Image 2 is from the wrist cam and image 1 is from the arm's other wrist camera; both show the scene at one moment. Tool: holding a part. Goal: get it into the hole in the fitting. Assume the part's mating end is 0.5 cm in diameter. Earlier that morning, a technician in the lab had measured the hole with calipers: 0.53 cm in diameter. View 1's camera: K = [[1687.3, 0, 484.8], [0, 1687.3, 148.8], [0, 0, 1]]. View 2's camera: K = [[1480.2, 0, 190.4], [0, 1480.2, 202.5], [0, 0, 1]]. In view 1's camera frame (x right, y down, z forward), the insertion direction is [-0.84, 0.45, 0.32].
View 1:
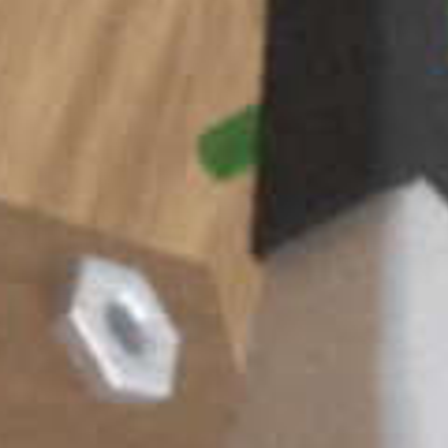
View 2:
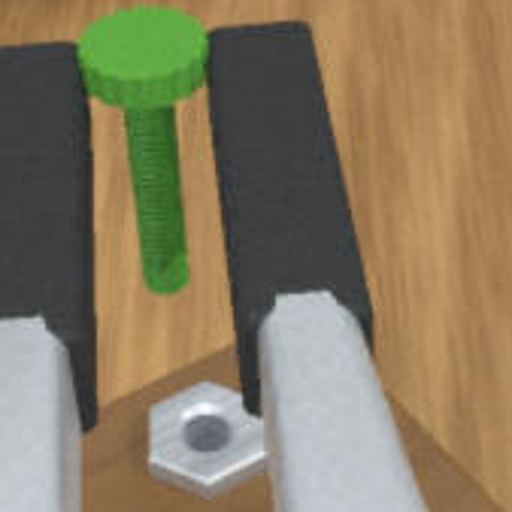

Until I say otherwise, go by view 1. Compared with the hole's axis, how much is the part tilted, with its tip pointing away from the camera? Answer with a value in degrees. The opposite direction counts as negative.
0
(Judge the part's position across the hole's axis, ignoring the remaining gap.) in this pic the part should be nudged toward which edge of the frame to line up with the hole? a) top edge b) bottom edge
b
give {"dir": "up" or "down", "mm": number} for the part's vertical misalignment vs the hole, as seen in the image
{"dir": "up", "mm": 9.0}
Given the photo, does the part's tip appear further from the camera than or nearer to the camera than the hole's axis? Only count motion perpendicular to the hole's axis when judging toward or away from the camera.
Further
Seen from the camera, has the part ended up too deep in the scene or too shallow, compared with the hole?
Too deep
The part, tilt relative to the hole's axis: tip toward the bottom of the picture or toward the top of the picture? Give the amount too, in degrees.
0 degrees
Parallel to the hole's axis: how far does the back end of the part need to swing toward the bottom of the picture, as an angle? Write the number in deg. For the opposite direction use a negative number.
0
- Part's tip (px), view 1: [211, 159]
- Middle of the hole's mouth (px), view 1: [130, 324]
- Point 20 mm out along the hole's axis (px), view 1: [321, 221]
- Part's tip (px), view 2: [166, 280]
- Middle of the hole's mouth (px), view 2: [206, 428]
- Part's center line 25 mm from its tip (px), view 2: [146, 86]
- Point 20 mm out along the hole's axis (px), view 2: [195, 287]
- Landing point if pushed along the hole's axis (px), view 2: [173, 347]
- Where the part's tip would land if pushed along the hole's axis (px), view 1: [122, 210]
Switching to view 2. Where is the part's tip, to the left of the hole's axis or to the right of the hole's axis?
Left
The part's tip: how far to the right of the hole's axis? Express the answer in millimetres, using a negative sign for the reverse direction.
-2.8
